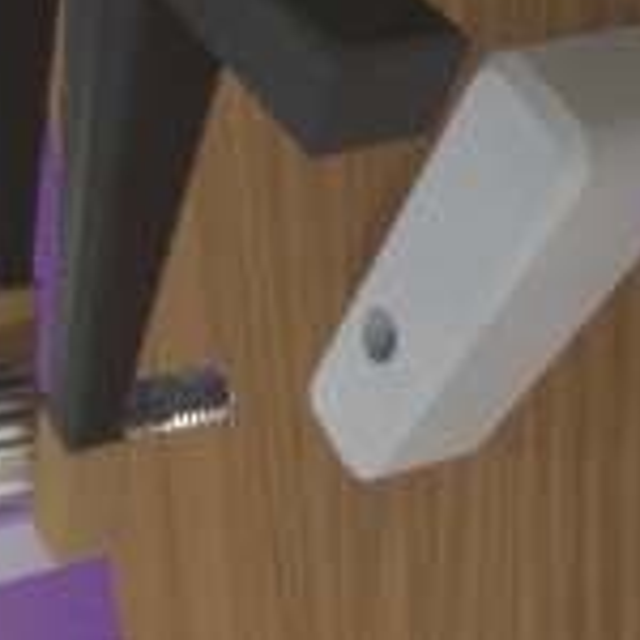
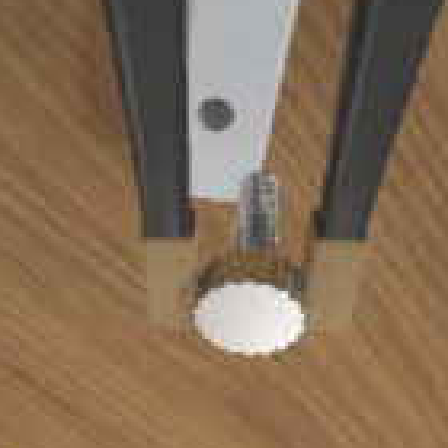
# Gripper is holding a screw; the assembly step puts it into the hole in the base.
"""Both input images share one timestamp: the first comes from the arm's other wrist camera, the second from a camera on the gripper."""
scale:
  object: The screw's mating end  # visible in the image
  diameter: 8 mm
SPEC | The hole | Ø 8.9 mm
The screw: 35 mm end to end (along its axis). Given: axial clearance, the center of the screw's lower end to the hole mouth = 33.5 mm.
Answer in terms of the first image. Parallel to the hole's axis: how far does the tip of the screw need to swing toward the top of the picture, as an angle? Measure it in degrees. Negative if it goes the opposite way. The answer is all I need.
3
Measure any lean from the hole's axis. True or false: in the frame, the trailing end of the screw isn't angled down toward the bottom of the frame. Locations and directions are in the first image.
True
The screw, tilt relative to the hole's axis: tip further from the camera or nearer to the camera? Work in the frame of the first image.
Nearer
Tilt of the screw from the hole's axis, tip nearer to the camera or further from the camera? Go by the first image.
Nearer
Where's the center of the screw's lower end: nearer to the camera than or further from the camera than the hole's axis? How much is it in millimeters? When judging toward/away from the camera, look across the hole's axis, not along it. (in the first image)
Nearer, 12 mm
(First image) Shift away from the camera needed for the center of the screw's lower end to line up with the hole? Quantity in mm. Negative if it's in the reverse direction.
12
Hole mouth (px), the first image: [379, 336]
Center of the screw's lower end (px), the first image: [222, 389]
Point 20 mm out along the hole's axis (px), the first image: [264, 363]
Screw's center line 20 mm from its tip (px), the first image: [85, 416]
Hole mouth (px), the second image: [215, 115]
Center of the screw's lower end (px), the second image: [259, 186]
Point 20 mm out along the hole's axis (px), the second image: [213, 171]
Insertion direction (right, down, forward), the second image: [0.01, -0.84, 0.55]
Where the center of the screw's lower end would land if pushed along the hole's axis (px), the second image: [257, 86]
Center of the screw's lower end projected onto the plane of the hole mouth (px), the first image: [430, 338]
